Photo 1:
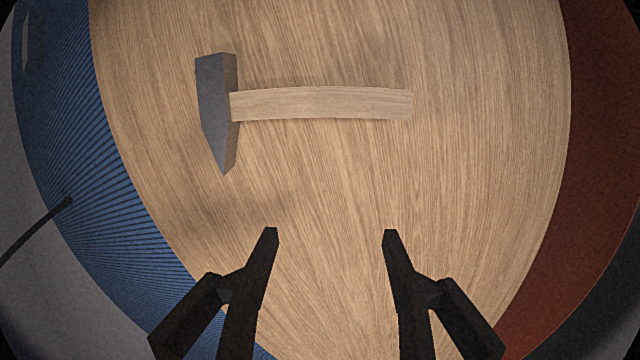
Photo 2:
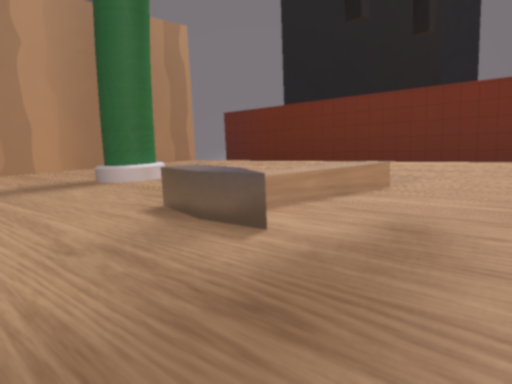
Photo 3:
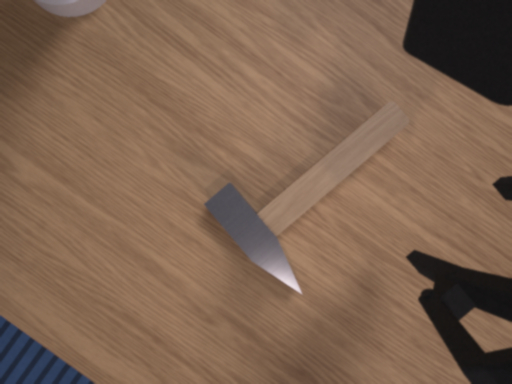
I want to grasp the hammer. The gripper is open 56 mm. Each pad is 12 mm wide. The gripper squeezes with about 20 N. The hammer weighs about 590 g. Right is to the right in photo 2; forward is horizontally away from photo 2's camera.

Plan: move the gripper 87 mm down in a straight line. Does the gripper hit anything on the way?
No.
